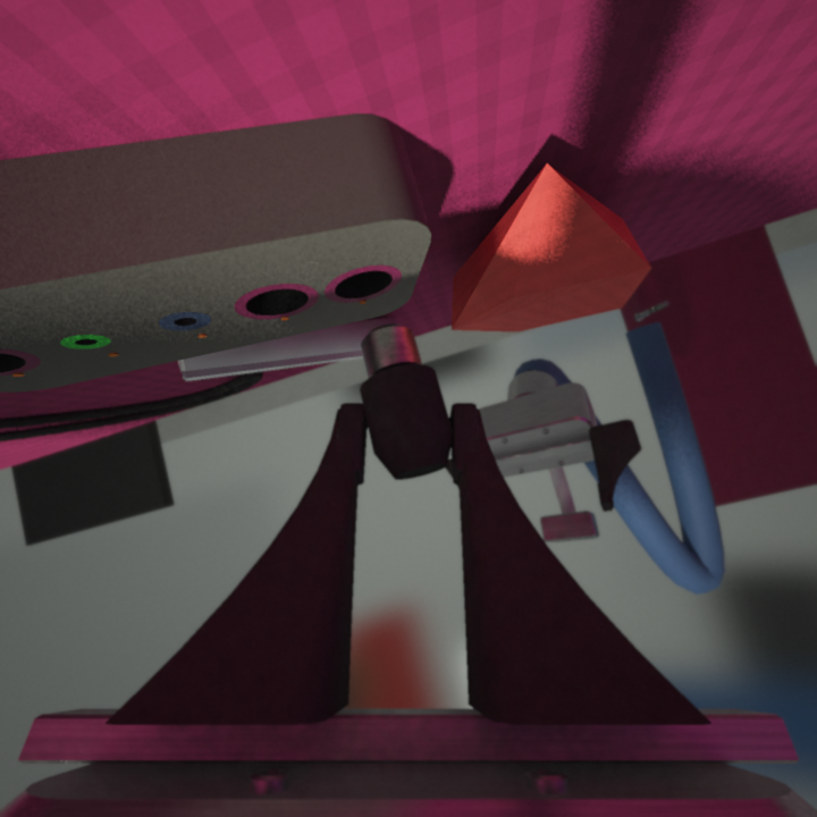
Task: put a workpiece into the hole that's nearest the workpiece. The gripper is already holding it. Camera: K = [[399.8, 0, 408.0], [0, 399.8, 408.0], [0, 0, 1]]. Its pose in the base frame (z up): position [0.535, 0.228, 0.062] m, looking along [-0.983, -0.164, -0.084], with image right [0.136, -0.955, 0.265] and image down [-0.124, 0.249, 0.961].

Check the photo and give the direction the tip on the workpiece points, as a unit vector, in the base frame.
[-0.22, -0.05, -0.97]
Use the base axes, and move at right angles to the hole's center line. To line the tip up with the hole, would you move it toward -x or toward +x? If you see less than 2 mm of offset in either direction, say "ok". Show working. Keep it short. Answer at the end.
Move to the right ≈ -2.1 mm, along [0.15, -0.99, 0.00]
Move away from the viewer ≈ -6.4 mm, along [-0.99, -0.15, 0.00]
x: -2.1 × 0.15 + -6.4 × -0.99 = 6.0 mm
=> +x
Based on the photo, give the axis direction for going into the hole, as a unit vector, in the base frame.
[0.00, 0.00, -1.00]
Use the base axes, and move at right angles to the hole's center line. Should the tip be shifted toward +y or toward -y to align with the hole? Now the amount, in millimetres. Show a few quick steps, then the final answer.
Move to the right ≈ -2.1 mm, along [0.15, -0.99, 0.00]
Move away from the viewer ≈ -6.4 mm, along [-0.99, -0.15, 0.00]
y: -2.1 × -0.99 + -6.4 × -0.15 = 3.0 mm
=> +y, 3.0 mm
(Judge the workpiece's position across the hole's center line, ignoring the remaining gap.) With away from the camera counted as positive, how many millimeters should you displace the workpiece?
-6.4 mm
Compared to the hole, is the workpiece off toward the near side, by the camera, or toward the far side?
Toward the far side, 6.4 mm.
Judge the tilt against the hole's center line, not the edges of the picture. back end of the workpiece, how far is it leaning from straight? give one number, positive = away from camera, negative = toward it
-13°
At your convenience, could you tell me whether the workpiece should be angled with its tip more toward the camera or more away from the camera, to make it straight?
Toward
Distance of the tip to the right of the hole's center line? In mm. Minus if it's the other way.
2.1
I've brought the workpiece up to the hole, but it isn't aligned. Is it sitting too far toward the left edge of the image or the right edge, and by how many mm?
The right edge, 2.1 mm
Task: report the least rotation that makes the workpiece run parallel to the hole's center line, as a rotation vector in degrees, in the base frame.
[3, -13, 0]
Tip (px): [385, 334]
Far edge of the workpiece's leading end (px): [387, 342]
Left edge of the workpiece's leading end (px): [367, 338]
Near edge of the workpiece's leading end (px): [383, 324]
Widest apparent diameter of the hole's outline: 59 px
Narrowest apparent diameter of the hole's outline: 24 px
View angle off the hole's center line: 67°
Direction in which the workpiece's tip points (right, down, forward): [-0.24, -0.92, 0.31]
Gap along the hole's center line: 11.5 mm
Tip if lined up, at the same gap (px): [375, 329]
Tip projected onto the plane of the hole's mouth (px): [374, 292]
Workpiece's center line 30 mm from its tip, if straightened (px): [416, 445]
